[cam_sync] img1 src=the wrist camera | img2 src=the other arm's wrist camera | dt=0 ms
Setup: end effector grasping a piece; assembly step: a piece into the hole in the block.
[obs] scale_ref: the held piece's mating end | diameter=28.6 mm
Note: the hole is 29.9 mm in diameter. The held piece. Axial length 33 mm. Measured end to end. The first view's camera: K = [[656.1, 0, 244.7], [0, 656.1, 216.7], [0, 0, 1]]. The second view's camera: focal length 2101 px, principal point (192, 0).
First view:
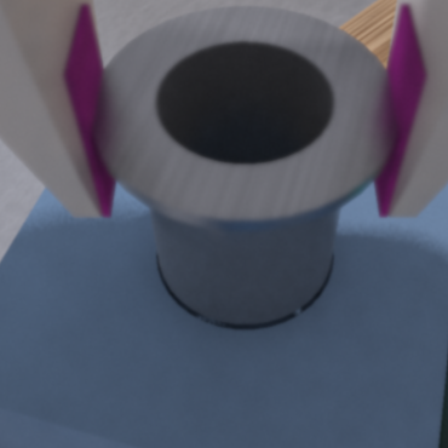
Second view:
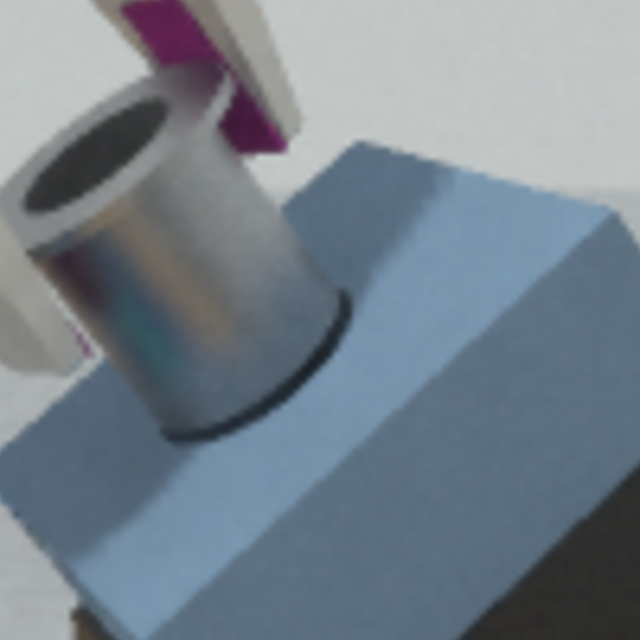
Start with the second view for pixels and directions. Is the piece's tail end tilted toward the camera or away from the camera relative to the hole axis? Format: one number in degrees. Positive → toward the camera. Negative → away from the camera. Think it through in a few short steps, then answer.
If it were straight, the piece would be seen about 67° from end-on
It's seen about 67° from end-on
Its tail end leans 67 - 67 = 0°
Answer: 0

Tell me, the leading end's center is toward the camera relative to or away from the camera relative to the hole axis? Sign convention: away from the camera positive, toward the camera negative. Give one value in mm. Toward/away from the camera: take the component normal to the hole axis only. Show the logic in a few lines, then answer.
The second view: leading end at (245, 352), hole at (255, 363)
The first view: leading end at (245, 247), hole at (245, 250)
Let g be the gap along the axis, d the offset away from the second view's camera, and s the offset to the right in the second view
s ≈ -0.2 mm
In the second view it looks 1.7 mm out along the axis: 0.92 g + 0.4 d = 1.7
In the first view it looks 0.5 mm out along the axis: 0.57 g - 0.74 d + 0.36 s = 0.5
Solving: g = 1.6 mm, d = 0.5 mm
Answer: 0.5

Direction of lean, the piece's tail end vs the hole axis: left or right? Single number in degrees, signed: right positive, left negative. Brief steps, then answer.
Leading end at (245, 352)
30 mm back along its center line: (110, 173)
If it were straight, that would be at (110, 173)
The difference has a component of 0.6 px left
At about 8.07 px/mm, that's 0.6 / 8.07 = 0.1 mm
Its tail end leans asin(0.1 / 30) = 0° that way
Answer: 0
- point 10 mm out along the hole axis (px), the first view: (245, 214)
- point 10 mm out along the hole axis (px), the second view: (211, 304)
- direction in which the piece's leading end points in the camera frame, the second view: [0.57, 0.78, 0.25]
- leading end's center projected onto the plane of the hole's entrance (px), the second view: (252, 362)
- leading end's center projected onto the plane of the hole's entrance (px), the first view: (245, 253)
